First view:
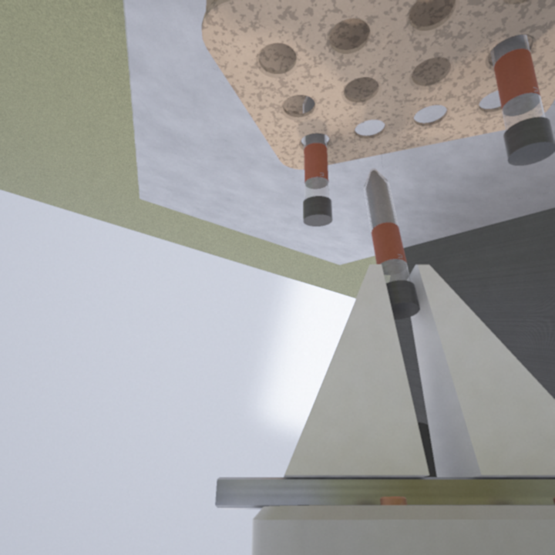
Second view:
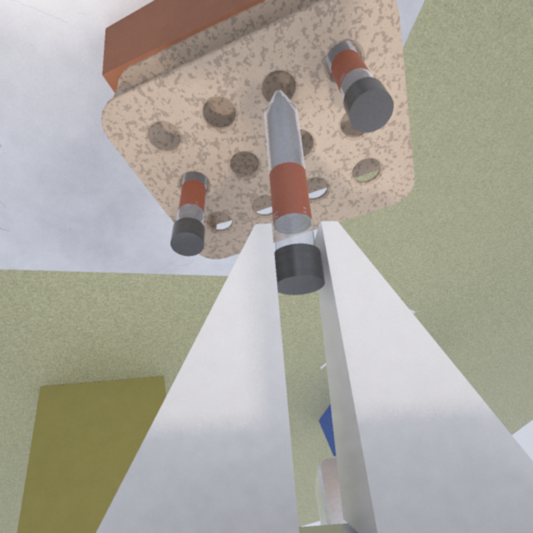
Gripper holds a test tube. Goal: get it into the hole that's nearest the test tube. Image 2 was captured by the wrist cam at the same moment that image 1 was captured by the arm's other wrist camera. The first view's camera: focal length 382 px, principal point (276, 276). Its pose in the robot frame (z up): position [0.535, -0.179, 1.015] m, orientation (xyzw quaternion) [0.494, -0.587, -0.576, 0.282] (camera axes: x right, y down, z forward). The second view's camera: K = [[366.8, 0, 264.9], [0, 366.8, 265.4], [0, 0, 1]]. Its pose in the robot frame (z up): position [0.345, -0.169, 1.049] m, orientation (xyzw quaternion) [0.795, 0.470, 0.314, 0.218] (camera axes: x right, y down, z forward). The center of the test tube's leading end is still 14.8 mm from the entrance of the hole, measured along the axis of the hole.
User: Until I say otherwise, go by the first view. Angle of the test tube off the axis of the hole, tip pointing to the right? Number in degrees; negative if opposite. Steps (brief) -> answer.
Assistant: Tip at (373, 170)
50 mm back along its center line: (393, 275)
If it were straight, that would be at (382, 291)
The difference has a component of 11.6 px to the right
At about 2.97 px/mm, that's 11.6 / 2.97 = 3.9 mm
Its rear end leans asin(3.9 / 50) = 4° that way, so its tip points to the left
=> -4
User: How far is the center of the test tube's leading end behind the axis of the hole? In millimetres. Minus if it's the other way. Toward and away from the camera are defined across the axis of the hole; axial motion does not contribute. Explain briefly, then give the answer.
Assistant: The first view: tip at (373, 170), hole at (370, 131)
The second view: tip at (278, 93), hole at (279, 89)
Let g be the gap along the axis, d the offset away from the first view's camera, and s the offset to the right in the first view
s ≈ 0.0 mm
In the first view it looks 15.1 mm out along the axis: 0.81 g + 0.58 d = 15.1
In the second view it looks 0.9 mm out along the axis: 0.39 g - 0.92 d + 0.05 s = 0.9
Solving: g = 14.8 mm, d = 5.3 mm
=> +5.3
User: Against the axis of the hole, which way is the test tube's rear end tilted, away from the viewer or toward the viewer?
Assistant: Toward
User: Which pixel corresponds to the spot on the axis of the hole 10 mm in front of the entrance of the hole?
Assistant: (371, 152)
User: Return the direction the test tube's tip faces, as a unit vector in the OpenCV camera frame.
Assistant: [0.00, -0.85, 0.53]
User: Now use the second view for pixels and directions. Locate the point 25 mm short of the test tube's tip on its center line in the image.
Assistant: (285, 156)
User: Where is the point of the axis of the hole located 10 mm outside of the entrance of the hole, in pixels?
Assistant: (281, 102)
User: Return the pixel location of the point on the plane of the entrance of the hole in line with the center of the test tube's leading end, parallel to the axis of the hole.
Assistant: (274, 74)
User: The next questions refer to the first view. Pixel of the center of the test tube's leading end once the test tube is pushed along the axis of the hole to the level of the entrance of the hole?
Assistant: (370, 138)
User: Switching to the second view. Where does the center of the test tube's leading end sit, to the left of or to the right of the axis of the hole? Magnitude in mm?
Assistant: Left, 0.3 mm
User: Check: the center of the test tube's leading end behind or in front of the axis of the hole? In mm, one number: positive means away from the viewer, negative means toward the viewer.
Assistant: -5.2
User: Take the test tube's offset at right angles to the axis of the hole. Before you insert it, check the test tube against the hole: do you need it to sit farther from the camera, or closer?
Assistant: Farther
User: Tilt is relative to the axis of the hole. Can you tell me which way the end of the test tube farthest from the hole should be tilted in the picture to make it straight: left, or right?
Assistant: Right
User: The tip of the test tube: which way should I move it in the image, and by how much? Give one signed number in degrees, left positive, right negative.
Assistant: 3°
